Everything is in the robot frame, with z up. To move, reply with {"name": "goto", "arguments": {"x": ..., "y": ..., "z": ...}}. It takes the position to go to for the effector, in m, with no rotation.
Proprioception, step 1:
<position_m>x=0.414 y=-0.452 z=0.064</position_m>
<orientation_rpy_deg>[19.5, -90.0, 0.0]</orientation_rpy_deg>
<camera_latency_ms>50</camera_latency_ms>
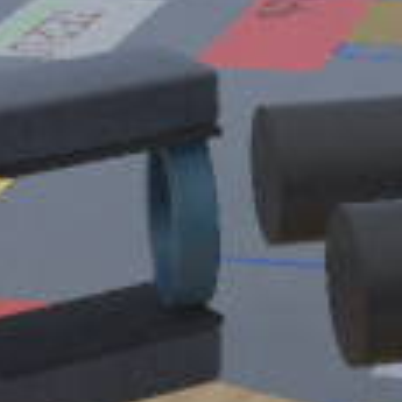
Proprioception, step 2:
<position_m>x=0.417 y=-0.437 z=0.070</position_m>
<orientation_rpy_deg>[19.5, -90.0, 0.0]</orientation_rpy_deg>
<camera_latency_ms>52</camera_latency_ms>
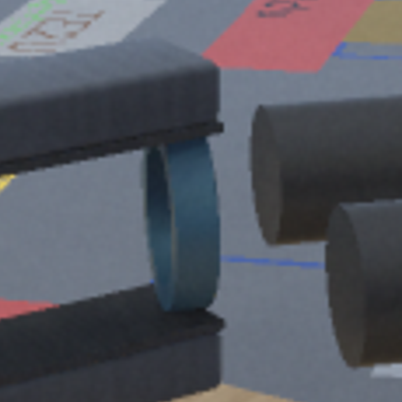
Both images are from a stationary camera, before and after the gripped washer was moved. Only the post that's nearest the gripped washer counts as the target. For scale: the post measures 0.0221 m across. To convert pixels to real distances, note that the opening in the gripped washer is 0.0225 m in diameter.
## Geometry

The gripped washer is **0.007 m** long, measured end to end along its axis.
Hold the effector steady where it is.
{"name": "goto", "arguments": {"x": 0.417, "y": -0.437, "z": 0.070}}

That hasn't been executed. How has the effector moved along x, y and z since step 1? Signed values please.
x=0.003 y=0.015 z=0.006

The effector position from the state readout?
x=0.417 y=-0.437 z=0.070
